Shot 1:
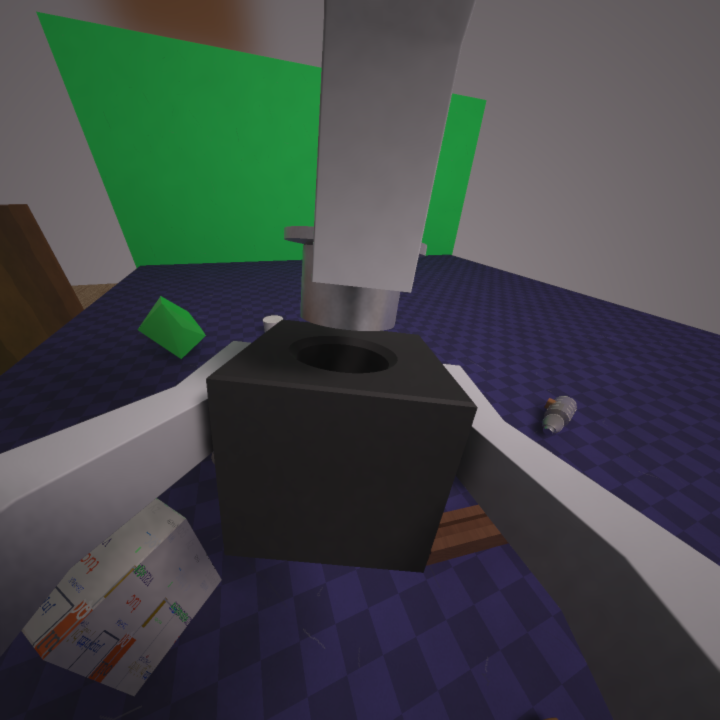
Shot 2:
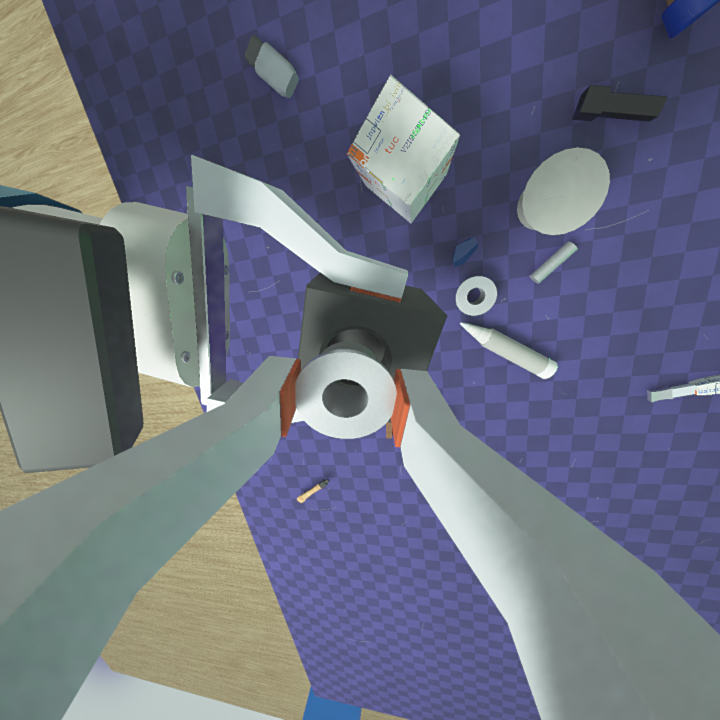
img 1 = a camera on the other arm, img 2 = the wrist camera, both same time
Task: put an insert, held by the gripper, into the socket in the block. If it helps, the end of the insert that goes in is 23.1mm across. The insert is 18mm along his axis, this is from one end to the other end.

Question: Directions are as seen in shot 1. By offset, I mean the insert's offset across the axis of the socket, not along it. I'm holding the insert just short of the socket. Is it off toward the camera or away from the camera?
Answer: It's off toward the camera.
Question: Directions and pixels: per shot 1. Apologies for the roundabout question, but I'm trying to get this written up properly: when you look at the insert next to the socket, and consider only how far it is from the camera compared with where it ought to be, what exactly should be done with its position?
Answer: Move it farther from the camera
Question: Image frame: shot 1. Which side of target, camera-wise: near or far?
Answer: Near.
